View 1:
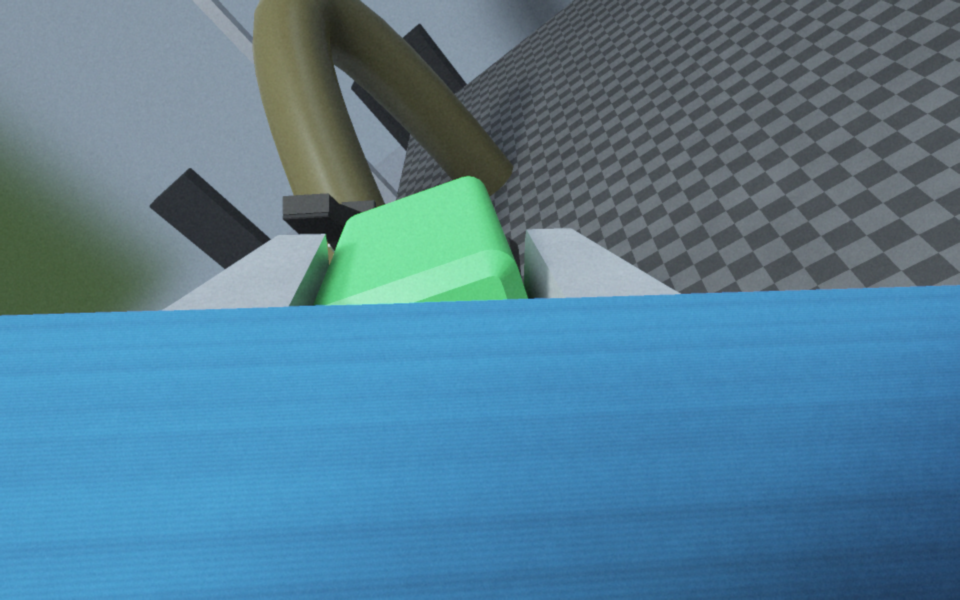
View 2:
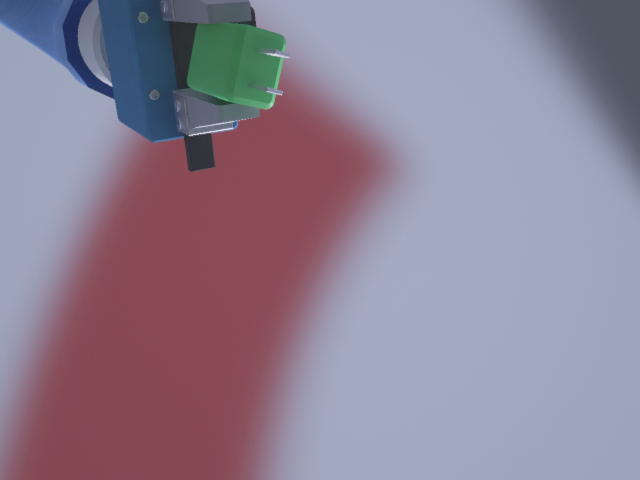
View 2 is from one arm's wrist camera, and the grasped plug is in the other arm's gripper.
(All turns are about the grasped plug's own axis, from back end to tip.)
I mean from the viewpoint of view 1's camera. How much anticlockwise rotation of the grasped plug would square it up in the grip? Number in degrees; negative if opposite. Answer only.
-18.6
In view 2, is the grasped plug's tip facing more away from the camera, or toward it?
Toward
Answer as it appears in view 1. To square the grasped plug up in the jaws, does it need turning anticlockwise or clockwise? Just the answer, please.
Clockwise
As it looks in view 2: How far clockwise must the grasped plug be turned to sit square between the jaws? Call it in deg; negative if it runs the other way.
-18.6
